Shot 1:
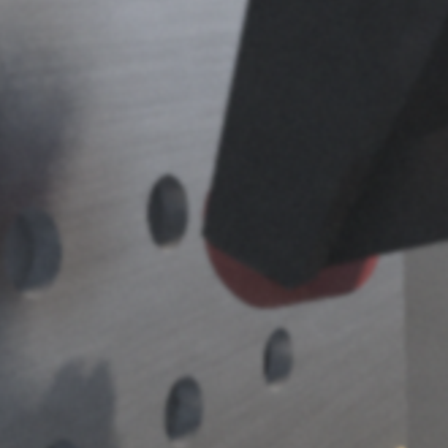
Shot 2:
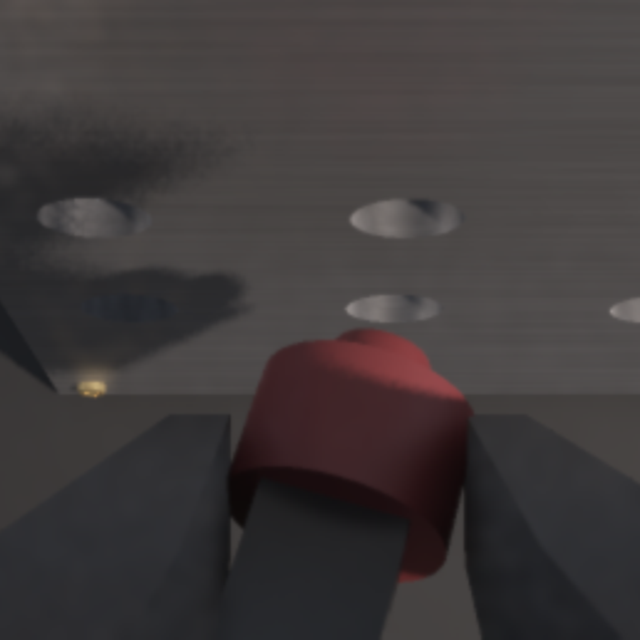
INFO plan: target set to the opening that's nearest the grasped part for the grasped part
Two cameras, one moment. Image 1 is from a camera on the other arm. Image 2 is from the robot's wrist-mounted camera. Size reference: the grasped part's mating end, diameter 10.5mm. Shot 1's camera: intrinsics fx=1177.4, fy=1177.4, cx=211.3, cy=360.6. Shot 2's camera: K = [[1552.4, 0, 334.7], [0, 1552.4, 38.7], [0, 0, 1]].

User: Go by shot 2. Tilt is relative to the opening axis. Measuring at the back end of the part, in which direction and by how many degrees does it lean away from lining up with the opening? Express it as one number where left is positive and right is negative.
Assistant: +15°
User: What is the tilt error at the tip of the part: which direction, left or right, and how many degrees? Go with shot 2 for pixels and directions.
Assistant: Right, 15°
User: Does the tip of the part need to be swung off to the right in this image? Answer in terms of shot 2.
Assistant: No.
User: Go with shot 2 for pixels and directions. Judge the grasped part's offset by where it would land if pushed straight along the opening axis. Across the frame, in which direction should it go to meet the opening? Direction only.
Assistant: right
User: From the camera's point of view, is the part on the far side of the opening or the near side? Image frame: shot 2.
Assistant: The far side
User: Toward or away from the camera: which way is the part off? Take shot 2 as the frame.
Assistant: Away from the camera
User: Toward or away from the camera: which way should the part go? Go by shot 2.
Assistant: Toward the camera
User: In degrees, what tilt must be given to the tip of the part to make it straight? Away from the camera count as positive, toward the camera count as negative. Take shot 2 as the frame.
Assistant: -16°
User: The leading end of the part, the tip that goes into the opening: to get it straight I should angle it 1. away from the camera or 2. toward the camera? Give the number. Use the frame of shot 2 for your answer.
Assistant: 2
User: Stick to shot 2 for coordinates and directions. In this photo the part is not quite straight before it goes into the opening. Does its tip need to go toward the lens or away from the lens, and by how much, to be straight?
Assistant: Toward the lens, 16°
